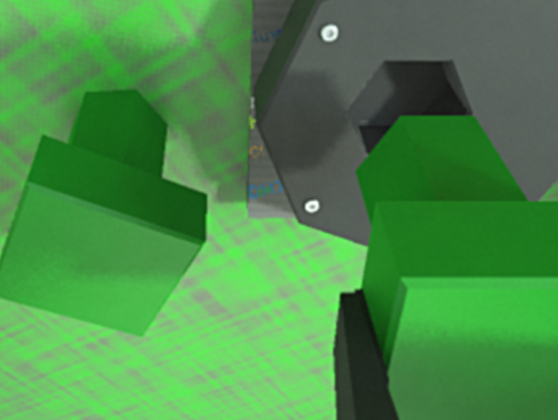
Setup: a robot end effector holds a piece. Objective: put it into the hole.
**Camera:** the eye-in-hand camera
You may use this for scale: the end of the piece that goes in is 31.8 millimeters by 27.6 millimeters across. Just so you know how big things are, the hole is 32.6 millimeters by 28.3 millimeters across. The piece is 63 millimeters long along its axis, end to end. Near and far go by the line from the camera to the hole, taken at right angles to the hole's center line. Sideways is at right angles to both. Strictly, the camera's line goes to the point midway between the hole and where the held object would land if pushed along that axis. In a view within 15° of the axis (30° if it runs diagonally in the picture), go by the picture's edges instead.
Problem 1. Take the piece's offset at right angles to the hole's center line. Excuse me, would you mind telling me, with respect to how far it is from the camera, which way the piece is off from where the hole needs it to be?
Too near the camera

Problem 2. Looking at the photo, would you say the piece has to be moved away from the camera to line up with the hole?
Yes

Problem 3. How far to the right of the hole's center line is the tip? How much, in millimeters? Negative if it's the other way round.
-1.7

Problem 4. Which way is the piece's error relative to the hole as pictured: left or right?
Left
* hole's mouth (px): (407, 113)
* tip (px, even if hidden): (424, 169)
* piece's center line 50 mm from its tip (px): (495, 329)
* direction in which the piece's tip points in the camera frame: [0.00, -0.63, 0.78]
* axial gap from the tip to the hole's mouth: 30.4 mm
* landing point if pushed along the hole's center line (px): (397, 108)
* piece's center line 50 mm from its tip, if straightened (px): (495, 329)
